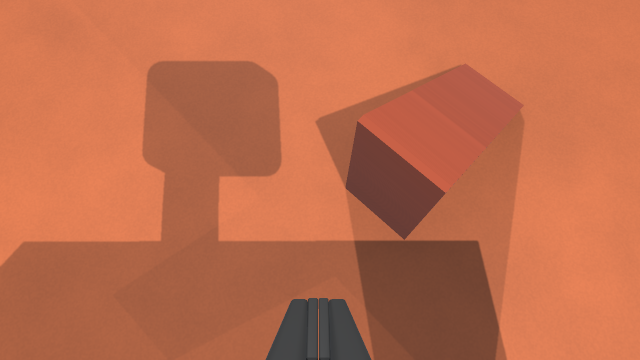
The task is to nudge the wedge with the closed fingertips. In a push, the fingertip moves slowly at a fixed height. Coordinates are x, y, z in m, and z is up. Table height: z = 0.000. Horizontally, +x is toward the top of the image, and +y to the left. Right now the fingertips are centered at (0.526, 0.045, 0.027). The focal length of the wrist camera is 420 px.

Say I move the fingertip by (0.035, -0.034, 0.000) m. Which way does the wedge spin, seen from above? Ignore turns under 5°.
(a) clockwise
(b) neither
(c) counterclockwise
c

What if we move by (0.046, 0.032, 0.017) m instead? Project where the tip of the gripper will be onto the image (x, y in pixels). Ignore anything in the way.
(171, 94)

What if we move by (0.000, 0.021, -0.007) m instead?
(228, 317)
